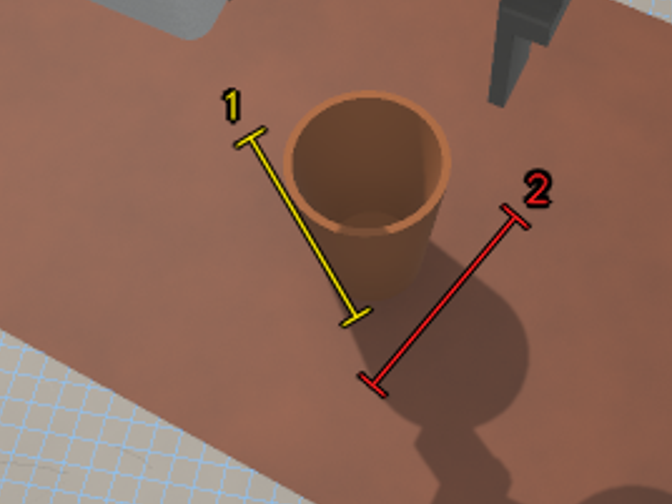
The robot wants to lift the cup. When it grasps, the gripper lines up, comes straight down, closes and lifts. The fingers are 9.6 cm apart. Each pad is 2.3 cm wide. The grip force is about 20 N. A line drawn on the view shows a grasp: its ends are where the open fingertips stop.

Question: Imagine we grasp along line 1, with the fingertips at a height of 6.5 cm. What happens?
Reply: It slips out as the fingers close.
